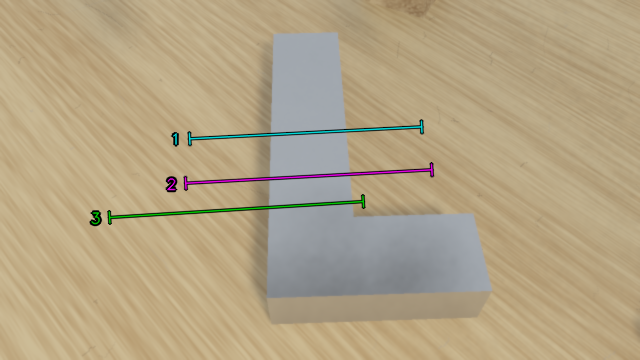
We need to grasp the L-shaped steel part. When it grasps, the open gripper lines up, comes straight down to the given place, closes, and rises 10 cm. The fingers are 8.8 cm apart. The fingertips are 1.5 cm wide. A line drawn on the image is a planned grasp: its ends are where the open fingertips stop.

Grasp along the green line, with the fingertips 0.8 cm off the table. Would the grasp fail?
No
